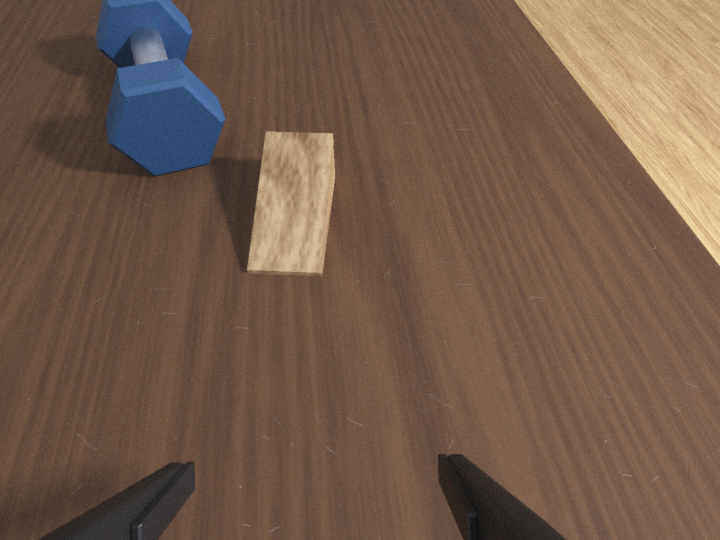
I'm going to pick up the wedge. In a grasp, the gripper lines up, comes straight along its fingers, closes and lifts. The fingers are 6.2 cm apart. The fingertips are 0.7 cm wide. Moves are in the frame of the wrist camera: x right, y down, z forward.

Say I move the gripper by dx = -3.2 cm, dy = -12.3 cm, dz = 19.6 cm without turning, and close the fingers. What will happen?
It's held firmly, and lifts cleanly.
